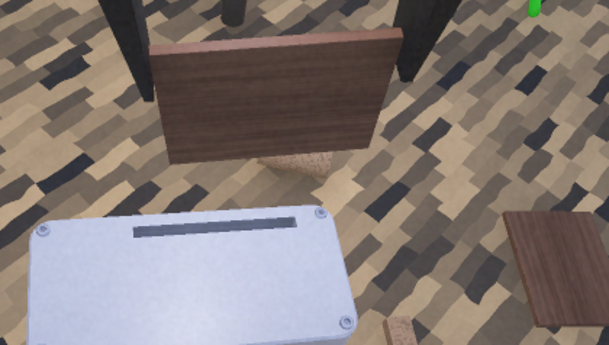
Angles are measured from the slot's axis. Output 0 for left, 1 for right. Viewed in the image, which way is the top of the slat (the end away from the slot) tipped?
0
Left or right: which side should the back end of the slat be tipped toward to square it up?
Right
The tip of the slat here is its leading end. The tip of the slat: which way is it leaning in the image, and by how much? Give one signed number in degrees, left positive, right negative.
-4.9°
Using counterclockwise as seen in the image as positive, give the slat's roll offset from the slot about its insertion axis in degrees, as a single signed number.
-1.8
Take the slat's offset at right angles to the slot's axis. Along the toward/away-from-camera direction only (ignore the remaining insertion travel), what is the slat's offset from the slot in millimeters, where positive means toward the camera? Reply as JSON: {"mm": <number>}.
{"mm": 3}
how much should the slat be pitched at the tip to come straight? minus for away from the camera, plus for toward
+5.6°
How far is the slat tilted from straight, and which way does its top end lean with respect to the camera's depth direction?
5.6 degrees, top end toward the camera
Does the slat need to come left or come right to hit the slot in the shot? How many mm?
Left, 15 mm
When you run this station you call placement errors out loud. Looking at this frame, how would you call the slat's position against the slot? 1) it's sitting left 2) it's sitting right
2
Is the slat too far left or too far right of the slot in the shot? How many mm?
Right, 15 mm
